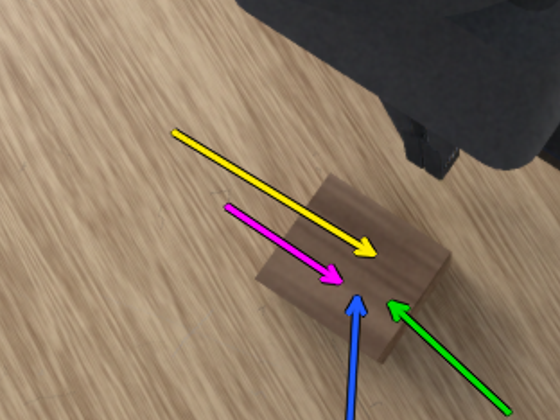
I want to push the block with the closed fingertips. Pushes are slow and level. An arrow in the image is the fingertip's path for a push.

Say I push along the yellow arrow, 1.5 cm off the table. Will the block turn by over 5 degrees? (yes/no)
yes
